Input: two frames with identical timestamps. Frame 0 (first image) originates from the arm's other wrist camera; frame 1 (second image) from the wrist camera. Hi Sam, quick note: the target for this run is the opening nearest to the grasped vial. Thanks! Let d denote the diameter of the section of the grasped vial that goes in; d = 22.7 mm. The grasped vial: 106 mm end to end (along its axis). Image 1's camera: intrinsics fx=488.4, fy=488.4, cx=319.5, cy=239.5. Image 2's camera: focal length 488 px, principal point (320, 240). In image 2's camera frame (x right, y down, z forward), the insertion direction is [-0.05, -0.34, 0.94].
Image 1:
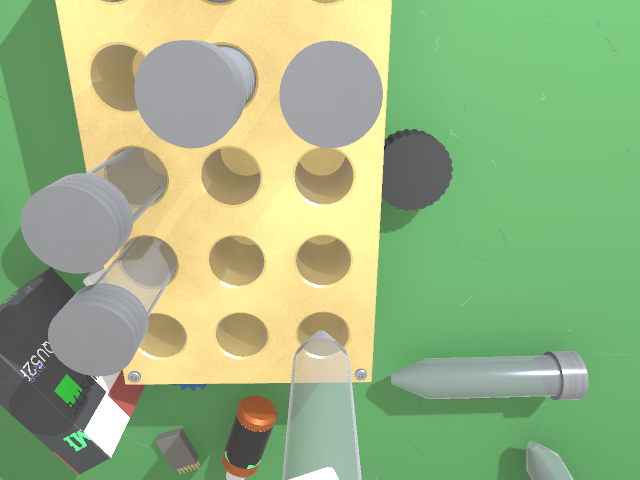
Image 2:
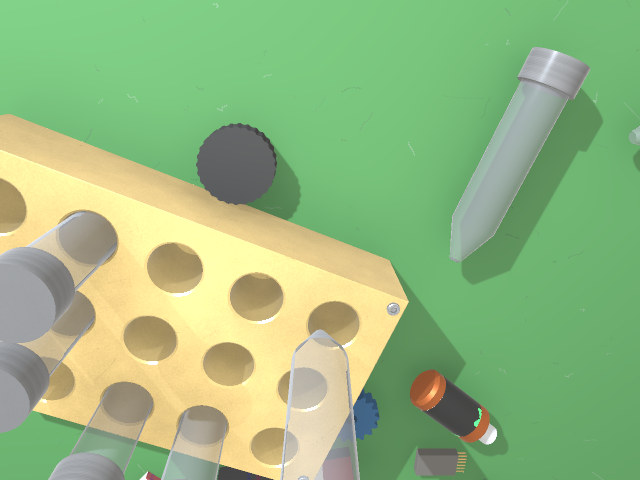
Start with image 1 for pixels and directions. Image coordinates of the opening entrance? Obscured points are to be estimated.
(323, 335)

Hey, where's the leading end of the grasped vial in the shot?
(321, 336)

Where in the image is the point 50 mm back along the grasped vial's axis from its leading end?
(321, 413)

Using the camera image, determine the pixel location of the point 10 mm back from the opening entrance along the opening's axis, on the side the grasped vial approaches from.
(323, 348)

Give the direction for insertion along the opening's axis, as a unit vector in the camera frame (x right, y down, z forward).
[-0.02, -0.38, 0.92]

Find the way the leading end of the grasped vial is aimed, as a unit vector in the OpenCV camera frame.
[0.00, -0.34, 0.94]

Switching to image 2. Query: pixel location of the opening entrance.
(333, 325)

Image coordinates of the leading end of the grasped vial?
(320, 335)

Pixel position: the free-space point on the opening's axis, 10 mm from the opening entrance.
(335, 337)

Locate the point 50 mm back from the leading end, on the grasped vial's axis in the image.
(320, 412)

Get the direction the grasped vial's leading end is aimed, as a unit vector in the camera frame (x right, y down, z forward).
[0.00, -0.34, 0.94]

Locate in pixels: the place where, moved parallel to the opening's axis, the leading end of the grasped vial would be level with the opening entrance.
(318, 323)

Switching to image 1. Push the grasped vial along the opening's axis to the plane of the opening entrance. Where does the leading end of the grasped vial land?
(320, 322)

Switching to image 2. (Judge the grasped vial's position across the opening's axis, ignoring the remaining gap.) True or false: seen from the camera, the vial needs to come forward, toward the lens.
False

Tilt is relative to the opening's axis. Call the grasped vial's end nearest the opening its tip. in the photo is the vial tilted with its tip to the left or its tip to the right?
right

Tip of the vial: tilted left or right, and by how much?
Right by 3°

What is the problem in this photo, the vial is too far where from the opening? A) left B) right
A

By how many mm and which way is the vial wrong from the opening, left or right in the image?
6.7 mm left

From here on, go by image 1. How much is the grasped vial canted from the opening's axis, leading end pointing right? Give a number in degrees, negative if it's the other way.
1

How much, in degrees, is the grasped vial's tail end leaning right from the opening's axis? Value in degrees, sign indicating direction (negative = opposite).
-1

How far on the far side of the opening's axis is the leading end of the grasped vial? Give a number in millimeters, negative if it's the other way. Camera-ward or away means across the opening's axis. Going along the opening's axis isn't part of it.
-7.0

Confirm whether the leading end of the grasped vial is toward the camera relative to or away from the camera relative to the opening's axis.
toward

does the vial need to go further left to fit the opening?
no

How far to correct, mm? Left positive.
-0.8 mm
